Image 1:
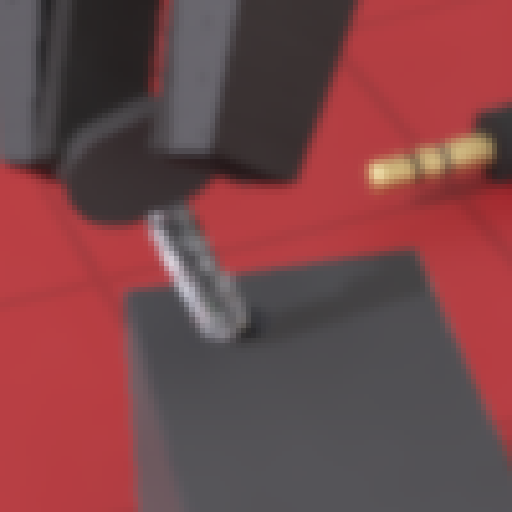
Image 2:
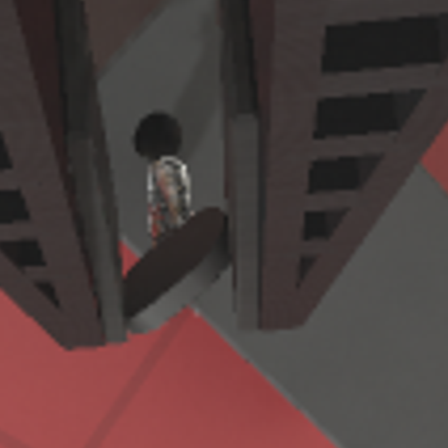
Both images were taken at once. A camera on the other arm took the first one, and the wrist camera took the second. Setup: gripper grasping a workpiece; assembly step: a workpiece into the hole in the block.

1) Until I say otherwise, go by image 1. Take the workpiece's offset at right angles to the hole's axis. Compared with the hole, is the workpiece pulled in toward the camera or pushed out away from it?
Pulled in

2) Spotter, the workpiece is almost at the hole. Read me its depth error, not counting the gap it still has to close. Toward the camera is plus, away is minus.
+3 mm

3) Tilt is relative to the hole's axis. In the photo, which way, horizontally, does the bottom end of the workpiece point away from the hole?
Right

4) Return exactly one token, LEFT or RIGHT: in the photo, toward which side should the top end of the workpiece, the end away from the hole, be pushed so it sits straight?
RIGHT
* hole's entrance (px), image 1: (244, 323)
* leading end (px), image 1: (226, 325)
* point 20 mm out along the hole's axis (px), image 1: (235, 125)
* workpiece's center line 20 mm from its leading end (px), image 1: (135, 149)
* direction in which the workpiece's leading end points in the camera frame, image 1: [0.49, 0.68, 0.54]
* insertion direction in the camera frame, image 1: [0.17, 0.77, 0.61]
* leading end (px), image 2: (167, 175)
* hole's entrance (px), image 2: (158, 138)
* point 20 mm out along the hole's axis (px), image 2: (222, 186)
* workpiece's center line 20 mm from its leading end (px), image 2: (175, 279)
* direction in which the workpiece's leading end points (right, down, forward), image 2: [-0.03, -0.66, 0.75]
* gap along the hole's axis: 2 mm
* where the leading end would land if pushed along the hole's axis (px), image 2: (162, 171)
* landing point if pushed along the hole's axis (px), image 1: (226, 342)
